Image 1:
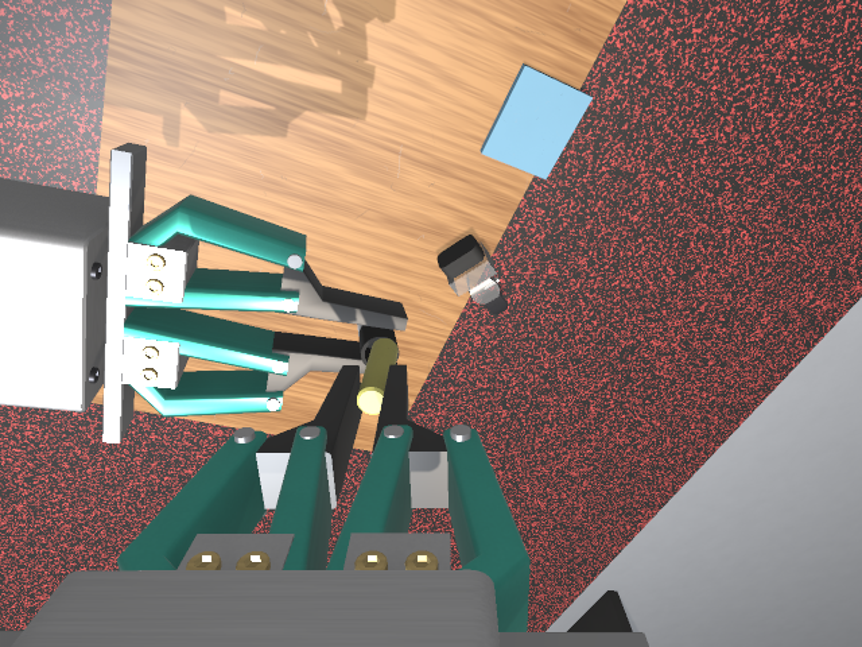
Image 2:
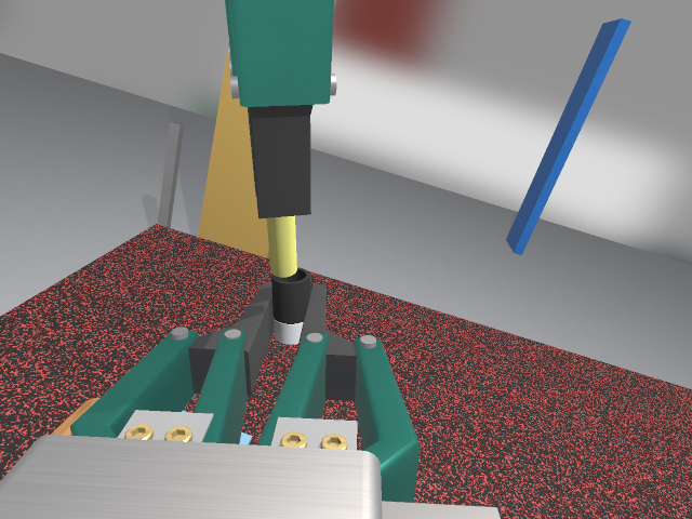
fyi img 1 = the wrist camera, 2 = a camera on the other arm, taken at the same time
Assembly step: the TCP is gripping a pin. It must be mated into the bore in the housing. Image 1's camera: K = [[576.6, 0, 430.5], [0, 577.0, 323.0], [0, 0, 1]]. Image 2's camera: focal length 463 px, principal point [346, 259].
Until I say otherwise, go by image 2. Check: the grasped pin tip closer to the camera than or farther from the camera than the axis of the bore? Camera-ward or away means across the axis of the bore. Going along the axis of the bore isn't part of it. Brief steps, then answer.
Image 2: tip at [284, 271], bore at [290, 275]
Image 1: tip at [385, 349], bore at [380, 354]
Let g be the gap along the axis, d the offset away from image 2's camera, and s the offset to the right in image 2
s ≈ -2.2 mm
In image 2 it looks 1.4 mm out along the axis: 0.9 g + 0.44 d = 1.4
In image 1 it looks 1.9 mm across the axis (right is positive): 0.98 d - 0.19 s = 1.9
Solving: g = 0.8 mm, d = 1.5 mm
Answer: Farther
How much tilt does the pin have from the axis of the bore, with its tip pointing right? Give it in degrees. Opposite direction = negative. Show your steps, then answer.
Tip at [284, 271]
20 mm back along its center line: [281, 220]
If it were straight, that would be at [282, 215]
The difference has a component of 1.3 px left
At about 3.14 px/mm, that's 1.3 / 3.14 = 0.4 mm
Its rear end leans asin(0.4 / 20) = 1° that way, so its tip points right
Answer: 1
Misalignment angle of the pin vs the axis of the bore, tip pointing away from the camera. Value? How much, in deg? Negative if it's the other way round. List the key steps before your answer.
Tip at [284, 271]
20 mm back along its center line: [281, 220]
If it were straight, that would be at [282, 215]
The difference has a component of 3.9 px closer to the camera
At about 1.01 px/mm, that's 3.9 / 1.01 = 3.9 mm
Its rear end leans asin(3.9 / 20) = 11° that way, so its tip points farther from the camera
Answer: 11
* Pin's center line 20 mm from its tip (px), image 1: [378, 376]
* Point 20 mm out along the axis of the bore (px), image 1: [385, 382]
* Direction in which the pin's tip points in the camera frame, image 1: [0.03, -0.37, 0.93]
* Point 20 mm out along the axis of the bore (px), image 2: [289, 219]
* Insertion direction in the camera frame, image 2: [-0.03, 0.91, 0.41]
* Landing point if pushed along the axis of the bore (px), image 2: [284, 273]
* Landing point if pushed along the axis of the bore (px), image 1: [384, 348]
